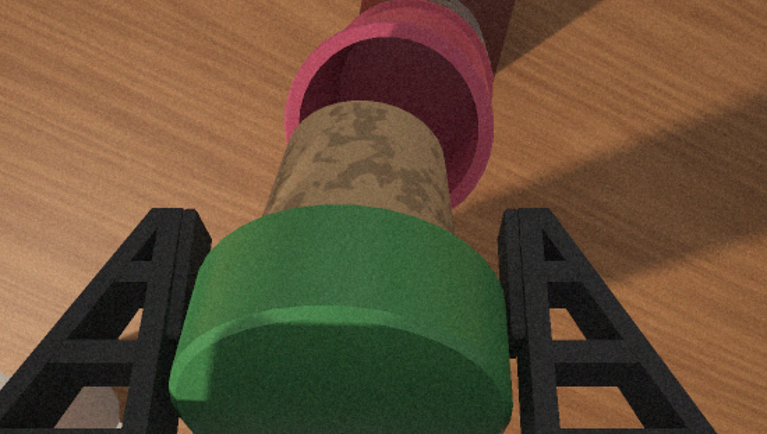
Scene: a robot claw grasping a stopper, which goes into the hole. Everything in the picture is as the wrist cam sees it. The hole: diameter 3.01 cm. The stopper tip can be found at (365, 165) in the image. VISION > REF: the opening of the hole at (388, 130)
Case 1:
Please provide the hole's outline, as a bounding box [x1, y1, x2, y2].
[299, 37, 477, 216]

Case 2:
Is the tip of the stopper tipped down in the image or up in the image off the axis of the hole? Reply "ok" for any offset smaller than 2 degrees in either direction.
Up

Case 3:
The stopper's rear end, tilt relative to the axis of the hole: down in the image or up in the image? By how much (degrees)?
28 degrees down

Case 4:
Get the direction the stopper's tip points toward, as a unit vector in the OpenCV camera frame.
[0.02, -0.75, 0.66]

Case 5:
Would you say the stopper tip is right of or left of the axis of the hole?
Left

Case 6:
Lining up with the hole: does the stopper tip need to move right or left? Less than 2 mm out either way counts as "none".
Right

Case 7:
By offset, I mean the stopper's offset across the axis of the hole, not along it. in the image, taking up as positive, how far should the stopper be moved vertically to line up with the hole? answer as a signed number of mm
+4.3 mm

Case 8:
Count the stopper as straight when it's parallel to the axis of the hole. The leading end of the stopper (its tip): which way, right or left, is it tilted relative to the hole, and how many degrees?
Left, 2°

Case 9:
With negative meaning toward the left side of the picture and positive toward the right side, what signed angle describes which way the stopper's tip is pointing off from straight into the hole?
-2°

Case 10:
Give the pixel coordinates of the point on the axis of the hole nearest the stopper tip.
(384, 139)

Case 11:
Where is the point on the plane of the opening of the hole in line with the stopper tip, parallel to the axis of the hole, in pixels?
(370, 155)

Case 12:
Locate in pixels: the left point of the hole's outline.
(299, 129)
